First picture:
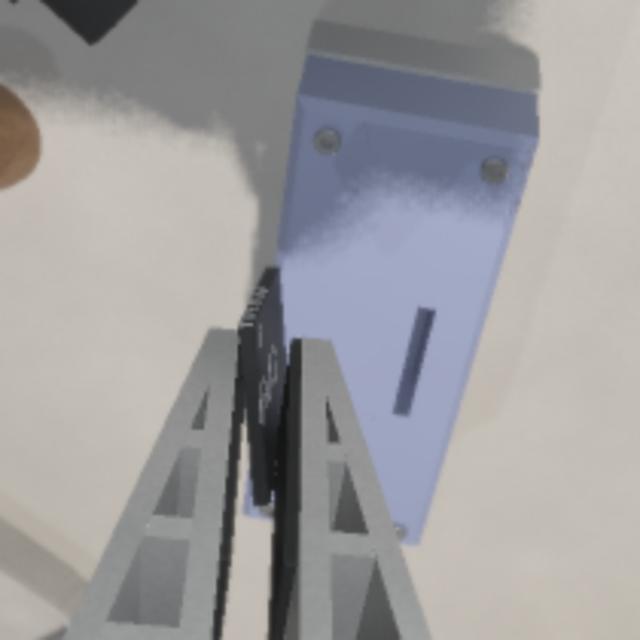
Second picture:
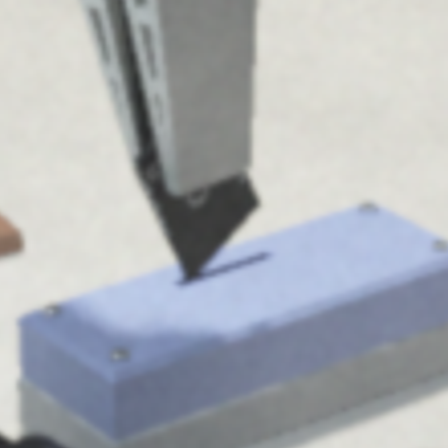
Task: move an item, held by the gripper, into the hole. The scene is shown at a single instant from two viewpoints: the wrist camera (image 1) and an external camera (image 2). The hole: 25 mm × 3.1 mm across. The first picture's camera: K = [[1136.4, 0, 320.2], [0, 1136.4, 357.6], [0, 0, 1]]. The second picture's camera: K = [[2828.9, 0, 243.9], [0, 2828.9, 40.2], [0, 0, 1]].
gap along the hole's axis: 19.1 mm
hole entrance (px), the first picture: (413, 364)
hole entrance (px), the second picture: (224, 269)
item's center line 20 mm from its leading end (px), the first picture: (264, 387)
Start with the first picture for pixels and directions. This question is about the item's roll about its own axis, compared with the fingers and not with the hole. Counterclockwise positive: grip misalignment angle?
+11°
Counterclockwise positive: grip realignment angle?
-11°
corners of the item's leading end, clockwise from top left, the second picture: (255, 202), (262, 204), (193, 283), (185, 281)
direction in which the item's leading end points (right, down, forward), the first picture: [0.06, -0.30, 0.95]
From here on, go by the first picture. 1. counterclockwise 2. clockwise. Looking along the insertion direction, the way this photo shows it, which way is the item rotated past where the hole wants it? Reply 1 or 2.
1
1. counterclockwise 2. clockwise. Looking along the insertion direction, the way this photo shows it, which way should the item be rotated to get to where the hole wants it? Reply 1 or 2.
2
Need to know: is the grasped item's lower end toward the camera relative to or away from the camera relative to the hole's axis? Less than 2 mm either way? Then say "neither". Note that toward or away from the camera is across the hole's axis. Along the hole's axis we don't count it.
toward
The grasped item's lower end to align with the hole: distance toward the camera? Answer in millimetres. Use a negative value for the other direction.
-16.4
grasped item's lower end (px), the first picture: (278, 344)
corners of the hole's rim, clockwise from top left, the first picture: (418, 306), (436, 309), (408, 417), (391, 414)
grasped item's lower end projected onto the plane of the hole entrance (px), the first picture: (295, 269)
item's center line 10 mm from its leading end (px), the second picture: (207, 206)
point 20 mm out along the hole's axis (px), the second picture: (222, 183)
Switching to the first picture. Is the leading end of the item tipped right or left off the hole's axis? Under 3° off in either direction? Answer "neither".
neither
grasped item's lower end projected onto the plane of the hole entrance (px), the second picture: (226, 326)
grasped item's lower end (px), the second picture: (224, 242)
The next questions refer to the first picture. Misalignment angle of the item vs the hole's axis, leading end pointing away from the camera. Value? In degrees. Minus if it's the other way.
23
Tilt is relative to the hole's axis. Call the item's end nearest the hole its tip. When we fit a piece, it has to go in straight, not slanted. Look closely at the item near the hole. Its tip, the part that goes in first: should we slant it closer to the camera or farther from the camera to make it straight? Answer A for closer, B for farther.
A
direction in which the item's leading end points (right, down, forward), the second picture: [0.33, 0.76, 0.55]
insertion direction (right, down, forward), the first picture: [0.12, -0.65, 0.75]
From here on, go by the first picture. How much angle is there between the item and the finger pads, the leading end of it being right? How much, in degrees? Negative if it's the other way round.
6
